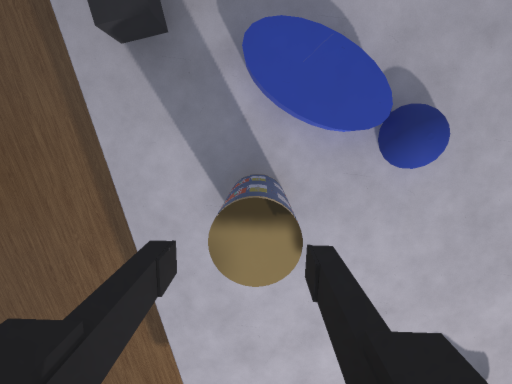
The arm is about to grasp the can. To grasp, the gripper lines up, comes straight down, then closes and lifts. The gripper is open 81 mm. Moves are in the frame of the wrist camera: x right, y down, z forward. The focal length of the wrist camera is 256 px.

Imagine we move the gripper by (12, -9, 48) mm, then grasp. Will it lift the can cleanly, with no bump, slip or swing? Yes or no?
Yes

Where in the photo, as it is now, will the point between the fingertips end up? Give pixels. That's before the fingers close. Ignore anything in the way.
(258, 232)

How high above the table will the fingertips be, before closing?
91 mm

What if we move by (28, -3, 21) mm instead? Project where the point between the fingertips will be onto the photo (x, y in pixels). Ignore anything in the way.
(281, 246)

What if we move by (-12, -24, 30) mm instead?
(227, 215)

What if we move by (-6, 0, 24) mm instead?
(235, 249)

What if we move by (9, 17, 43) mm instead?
(255, 265)

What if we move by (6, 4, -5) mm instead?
(249, 266)

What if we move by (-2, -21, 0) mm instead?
(237, 225)

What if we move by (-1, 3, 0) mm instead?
(239, 263)

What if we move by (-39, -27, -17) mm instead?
(170, 218)
